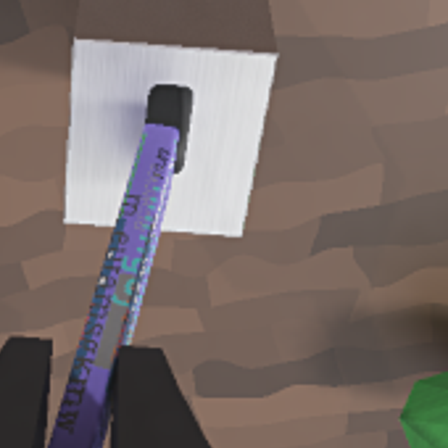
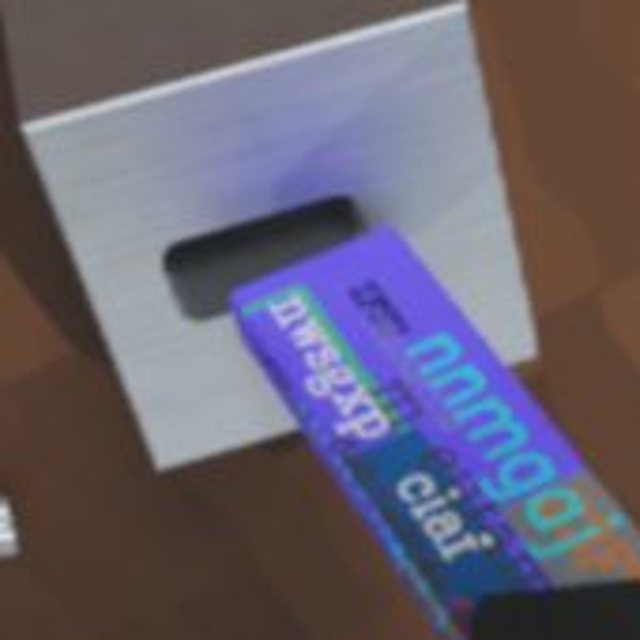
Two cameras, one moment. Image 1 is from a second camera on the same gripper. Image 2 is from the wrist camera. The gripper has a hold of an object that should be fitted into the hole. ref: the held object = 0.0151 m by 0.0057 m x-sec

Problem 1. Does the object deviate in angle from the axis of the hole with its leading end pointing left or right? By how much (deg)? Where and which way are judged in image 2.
left, 11 degrees

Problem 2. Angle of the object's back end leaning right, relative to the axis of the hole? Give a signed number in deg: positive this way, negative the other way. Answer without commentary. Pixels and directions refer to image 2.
11

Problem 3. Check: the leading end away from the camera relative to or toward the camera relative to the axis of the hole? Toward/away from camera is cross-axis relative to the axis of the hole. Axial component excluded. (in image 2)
away

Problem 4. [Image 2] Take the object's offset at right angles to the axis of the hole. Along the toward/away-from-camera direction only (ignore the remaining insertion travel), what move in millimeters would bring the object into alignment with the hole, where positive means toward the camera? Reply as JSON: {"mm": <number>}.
{"mm": 1.3}

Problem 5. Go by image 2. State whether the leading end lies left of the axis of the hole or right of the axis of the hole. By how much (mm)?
right, 3.1 mm

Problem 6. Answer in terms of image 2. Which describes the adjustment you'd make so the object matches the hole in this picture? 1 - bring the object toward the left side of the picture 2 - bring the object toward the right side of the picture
1

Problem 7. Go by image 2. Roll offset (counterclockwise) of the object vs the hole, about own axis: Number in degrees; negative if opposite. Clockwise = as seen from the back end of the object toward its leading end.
0

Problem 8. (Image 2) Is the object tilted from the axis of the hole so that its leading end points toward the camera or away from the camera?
toward

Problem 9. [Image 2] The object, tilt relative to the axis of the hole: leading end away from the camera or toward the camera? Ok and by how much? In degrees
toward, 10 degrees

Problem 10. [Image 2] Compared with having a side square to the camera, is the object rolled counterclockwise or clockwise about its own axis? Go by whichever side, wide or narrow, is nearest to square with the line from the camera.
clockwise

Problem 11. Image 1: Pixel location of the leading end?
(157, 159)

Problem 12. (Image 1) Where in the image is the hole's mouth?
(166, 130)

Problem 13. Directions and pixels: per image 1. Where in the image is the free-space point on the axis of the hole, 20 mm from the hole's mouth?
(166, 194)

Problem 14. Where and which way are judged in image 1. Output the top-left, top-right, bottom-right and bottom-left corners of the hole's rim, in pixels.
(149, 82), (195, 86), (182, 175), (139, 172)

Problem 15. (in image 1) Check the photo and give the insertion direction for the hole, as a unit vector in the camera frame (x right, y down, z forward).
[0.08, -0.67, 0.74]

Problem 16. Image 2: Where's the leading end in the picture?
(318, 283)

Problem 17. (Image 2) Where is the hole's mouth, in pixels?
(268, 259)

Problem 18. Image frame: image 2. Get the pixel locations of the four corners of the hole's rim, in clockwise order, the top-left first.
(154, 247), (356, 189), (377, 270), (183, 327)

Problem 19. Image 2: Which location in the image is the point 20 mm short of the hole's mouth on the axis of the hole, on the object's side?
(311, 382)

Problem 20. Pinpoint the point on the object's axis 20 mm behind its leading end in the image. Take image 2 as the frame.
(423, 426)

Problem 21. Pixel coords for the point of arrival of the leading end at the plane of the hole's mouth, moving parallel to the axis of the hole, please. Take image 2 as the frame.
(309, 260)

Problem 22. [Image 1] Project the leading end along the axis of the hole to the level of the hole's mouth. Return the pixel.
(158, 146)

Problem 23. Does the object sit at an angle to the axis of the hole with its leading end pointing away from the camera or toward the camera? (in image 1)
toward
